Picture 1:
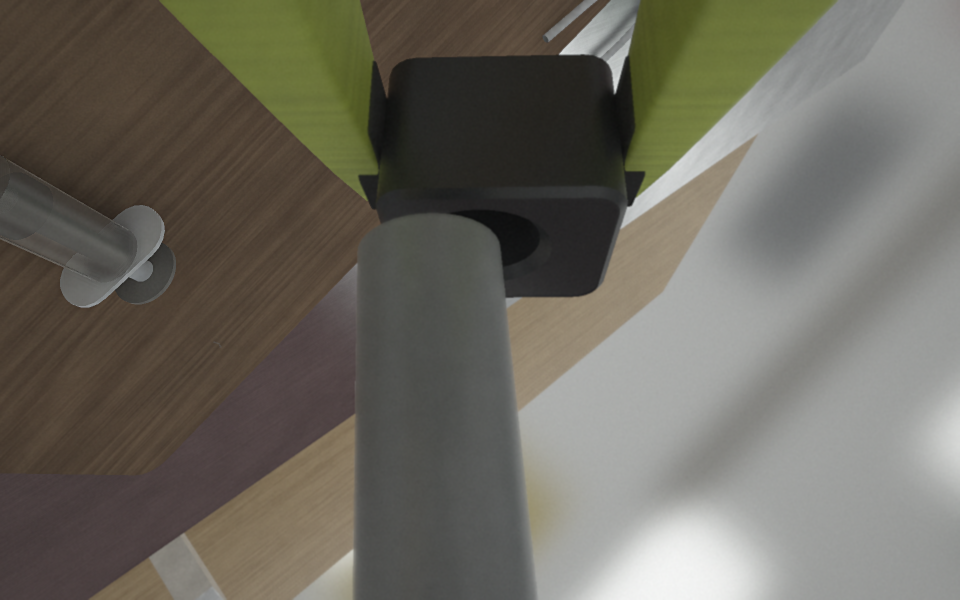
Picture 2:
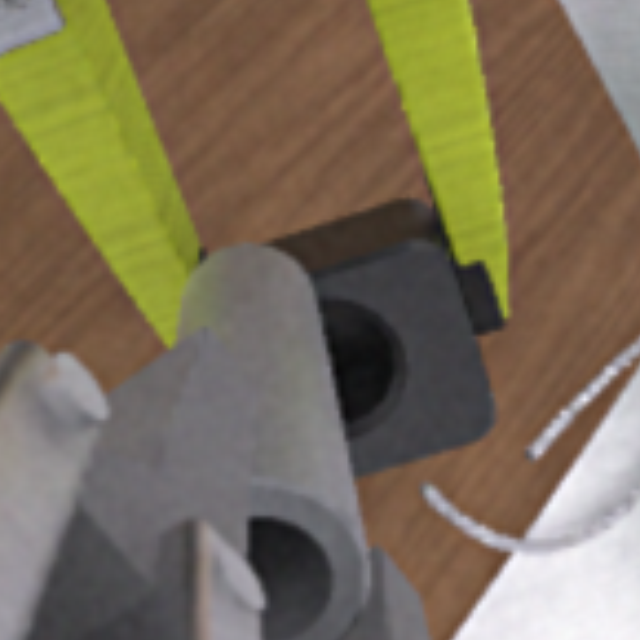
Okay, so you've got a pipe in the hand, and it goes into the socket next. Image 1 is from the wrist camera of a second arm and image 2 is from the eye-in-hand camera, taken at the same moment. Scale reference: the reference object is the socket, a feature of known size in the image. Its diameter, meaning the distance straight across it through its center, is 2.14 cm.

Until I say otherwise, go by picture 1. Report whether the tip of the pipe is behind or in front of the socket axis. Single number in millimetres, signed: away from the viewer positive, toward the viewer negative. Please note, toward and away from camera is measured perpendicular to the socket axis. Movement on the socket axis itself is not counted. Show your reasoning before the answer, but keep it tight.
Picture 1: leading end at [429, 254], socket at [480, 249]
Picture 2: leading end at [248, 309], socket at [330, 371]
Let g be the gap along the axis, d the offset away from picture 1's camera, and s the offset to the right in picture 1
s ≈ -8.2 mm
In picture 1 it looks 0.7 mm out along the axis: 0.86 g + 0.51 d + 0.02 s = 0.7
In picture 2 it looks -9.0 mm out along the axis: 0.37 g + 0.89 d - 0.26 s = -9.0
Solving: g = 11.2 mm, d = -17.2 mm
Answer: -17.2
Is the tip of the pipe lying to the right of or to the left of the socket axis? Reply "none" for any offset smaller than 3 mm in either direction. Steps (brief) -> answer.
Leading end at [429, 254], socket at [480, 249]
Gap along the axis ≈ 11.3 mm
Pushed straight in, it lands at [432, 190]
Its miss has a component of 49.4 px to the left
Scale that way ≈ 6.0 px/mm
Offset = 49.4 / 6.0 = 8.2 mm
Answer: left
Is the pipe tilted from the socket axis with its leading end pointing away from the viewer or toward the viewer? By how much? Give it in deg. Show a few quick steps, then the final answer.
Leading end at [429, 254]
30 mm back along its center line: [439, 462]
If it were straight, that would be at [418, 463]
The difference has a component of 0.4 px toward the viewer
At about 1.61 px/mm, that's 0.4 / 1.61 = 0.2 mm
Its tail end leans asin(0.2 / 30) = 0° that way
Answer: 0°
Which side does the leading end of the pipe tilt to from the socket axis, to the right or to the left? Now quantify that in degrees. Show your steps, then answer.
Leading end at [429, 254]
30 mm back along its center line: [439, 462]
If it were straight, that would be at [418, 463]
The difference has a component of 21.5 px to the right
At about 8.11 px/mm, that's 21.5 / 8.11 = 2.7 mm
Its tail end leans asin(2.7 / 30) = 5° that way, so its leading end points to the left
Answer: left, 5°
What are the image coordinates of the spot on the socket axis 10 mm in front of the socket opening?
[480, 299]
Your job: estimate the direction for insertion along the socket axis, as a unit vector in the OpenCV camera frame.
[0.01, -0.90, 0.44]
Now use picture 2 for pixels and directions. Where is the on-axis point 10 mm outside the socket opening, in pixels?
[329, 395]
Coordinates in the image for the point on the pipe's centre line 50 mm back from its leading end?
[252, 437]
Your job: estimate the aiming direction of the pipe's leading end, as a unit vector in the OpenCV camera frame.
[-0.05, -0.37, 0.93]
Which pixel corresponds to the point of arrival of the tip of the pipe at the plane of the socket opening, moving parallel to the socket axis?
[253, 286]
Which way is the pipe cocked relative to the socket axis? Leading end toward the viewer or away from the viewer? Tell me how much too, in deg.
away, 2°
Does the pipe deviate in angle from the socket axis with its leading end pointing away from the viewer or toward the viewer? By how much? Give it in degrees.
away, 2°
